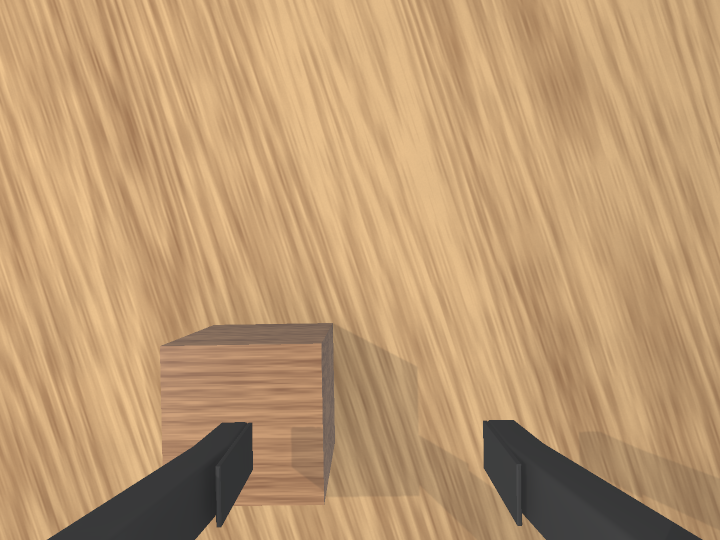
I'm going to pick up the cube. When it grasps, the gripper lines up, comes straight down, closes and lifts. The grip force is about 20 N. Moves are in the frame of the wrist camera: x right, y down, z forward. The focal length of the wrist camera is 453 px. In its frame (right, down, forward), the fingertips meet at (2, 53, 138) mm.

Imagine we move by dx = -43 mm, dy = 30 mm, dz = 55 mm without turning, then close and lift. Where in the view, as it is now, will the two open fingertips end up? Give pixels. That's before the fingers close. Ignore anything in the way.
(183, 464) and (347, 463)

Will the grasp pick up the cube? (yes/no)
yes

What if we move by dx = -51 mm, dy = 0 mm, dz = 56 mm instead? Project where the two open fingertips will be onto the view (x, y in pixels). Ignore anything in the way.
(165, 395) and (328, 393)

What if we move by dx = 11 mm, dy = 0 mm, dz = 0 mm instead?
(288, 444) and (519, 442)
